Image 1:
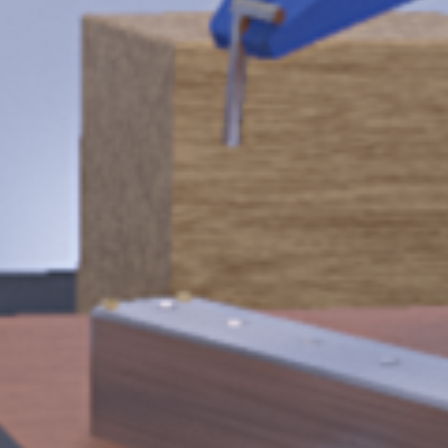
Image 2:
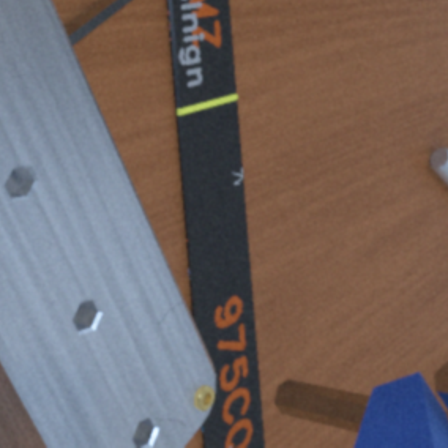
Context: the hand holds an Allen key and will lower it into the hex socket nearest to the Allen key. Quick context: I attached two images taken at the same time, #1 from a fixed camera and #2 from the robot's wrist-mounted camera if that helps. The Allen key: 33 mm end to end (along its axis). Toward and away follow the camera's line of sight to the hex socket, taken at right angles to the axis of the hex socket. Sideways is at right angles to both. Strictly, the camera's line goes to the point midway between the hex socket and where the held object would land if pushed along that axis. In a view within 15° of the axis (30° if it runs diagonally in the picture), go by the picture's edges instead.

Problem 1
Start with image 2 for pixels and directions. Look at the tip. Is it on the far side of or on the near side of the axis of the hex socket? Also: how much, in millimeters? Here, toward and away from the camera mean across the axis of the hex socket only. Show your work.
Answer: Image 2: tip at (283, 396), hex socket at (87, 316)
Image 1: tip at (230, 144), hex socket at (236, 323)
Let g be the gap along the axis, d the offset away from image 2's camera, and s the offset downward in image 2
s ≈ 1.4 mm
In image 2 it looks 27.8 mm out along the axis: 0.65 g + 0.76 d - 0.01 s = 27.8
In image 1 it looks 39.6 mm out along the axis: 0.98 g + 0.06 d + 0.16 s = 39.6
Solving: g = 40.0 mm, d = 2.4 mm
=> 2.4 mm to the far side
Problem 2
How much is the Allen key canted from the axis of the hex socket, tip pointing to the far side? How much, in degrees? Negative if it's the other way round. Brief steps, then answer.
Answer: Tip at (283, 396)
10 mm back along its center line: (342, 409)
If it were straight, that would be at (344, 417)
The difference has a component of 4.5 px to the near side
At about 4.42 px/mm, that's 4.5 / 4.42 = 1.0 mm
Its back end leans asin(1.0 / 10) = 6° that way, so its tip points to the far side
=> 6
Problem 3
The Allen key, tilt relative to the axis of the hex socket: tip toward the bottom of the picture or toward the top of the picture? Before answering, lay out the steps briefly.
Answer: Tip at (283, 396)
10 mm back along its center line: (342, 409)
If it were straight, that would be at (344, 417)
The difference has a component of 7.3 px toward the top of the picture
At about 9.01 px/mm, that's 7.3 / 9.01 = 0.8 mm
Its back end leans asin(0.8 / 10) = 5° that way, so its tip points toward the bottom of the picture
=> down
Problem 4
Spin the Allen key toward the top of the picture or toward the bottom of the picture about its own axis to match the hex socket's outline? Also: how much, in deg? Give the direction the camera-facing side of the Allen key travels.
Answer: 8° up
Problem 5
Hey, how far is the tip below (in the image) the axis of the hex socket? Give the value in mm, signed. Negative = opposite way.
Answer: 1.4
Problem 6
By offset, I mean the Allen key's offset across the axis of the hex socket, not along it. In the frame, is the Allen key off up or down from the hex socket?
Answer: down
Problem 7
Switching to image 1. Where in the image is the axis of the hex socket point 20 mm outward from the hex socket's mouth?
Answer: (238, 234)
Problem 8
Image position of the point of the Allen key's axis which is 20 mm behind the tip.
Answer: (238, 56)
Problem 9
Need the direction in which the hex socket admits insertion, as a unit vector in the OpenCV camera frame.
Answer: [-0.01, 0.99, 0.13]
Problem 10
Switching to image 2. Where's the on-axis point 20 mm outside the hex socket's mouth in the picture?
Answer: (172, 345)
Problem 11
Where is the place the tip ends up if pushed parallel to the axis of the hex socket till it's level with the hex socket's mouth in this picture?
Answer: (96, 329)
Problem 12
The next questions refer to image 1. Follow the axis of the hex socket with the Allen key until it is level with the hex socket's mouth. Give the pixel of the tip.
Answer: (226, 321)
